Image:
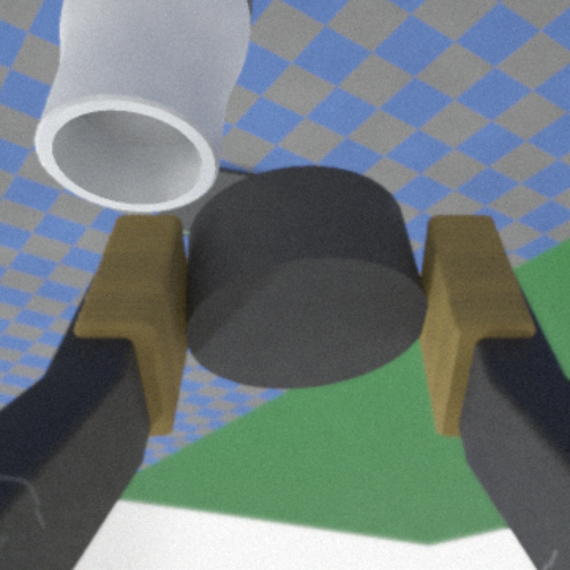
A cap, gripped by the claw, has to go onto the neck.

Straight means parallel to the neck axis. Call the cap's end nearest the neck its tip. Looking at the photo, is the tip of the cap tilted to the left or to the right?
To the left.

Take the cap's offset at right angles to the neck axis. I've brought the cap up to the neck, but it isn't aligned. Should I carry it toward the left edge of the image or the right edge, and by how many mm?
The left edge, 24.6 mm

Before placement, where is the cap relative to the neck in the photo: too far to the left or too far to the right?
It's too far to the right.

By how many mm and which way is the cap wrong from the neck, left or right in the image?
24.6 mm right

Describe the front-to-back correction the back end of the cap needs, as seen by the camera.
Leaning away from the camera

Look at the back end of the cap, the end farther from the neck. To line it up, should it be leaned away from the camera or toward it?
Away

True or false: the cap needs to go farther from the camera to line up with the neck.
False

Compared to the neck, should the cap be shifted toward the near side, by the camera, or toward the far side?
Toward the near side, 1.5 mm.
